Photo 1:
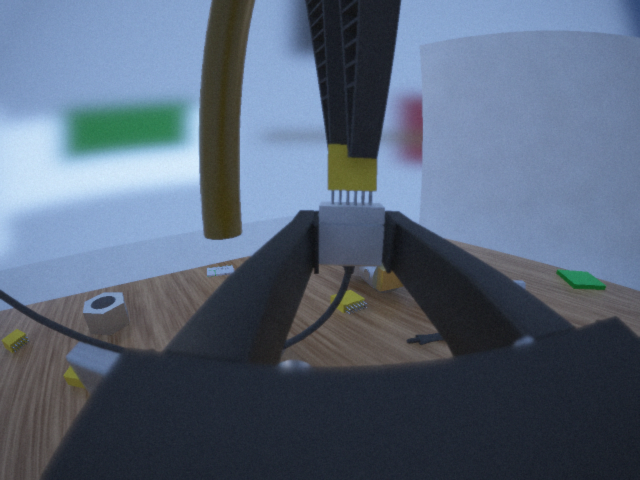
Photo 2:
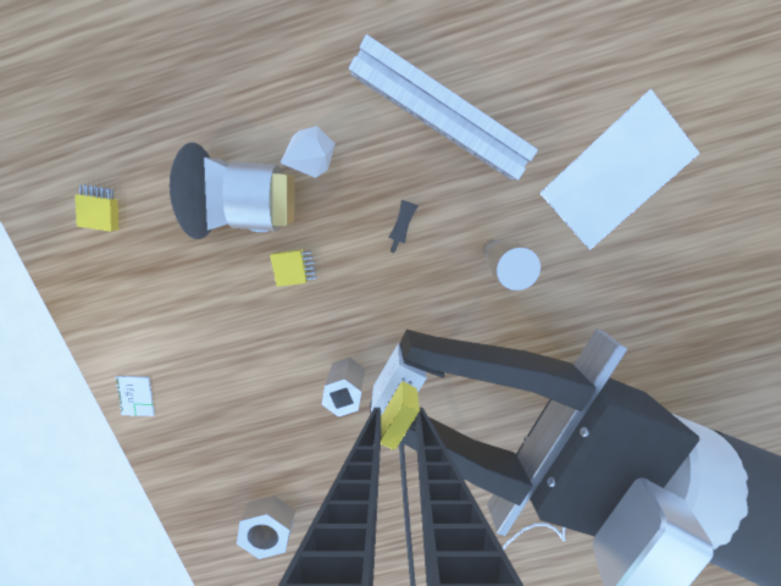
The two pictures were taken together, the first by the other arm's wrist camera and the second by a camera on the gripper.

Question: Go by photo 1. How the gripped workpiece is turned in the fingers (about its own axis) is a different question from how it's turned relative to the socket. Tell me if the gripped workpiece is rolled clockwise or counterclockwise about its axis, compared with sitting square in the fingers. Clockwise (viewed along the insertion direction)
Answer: Clockwise
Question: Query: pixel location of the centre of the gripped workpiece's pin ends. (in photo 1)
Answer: (351, 203)
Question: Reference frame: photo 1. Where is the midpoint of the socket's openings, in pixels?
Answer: (351, 204)
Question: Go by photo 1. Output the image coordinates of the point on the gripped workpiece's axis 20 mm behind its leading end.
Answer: (352, 160)
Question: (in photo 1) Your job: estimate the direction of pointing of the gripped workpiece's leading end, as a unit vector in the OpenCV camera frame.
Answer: [0.00, 0.96, 0.27]
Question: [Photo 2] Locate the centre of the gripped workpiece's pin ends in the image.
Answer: (398, 395)
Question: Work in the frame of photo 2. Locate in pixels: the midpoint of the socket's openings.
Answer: (398, 395)
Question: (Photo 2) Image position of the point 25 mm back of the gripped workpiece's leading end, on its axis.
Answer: (398, 425)
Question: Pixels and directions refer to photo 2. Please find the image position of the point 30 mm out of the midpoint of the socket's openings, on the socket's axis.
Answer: (398, 431)
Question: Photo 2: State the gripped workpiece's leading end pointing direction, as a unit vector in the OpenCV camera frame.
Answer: [0.00, -0.27, 0.96]
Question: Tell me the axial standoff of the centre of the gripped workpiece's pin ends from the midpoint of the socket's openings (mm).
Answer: 0.2 mm
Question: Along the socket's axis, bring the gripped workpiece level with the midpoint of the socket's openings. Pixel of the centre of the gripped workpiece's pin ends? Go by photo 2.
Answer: (398, 395)
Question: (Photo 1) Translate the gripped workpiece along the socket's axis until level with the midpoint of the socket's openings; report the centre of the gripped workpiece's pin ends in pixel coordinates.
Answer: (351, 204)
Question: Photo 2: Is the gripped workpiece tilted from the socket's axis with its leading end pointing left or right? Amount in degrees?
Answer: 0°
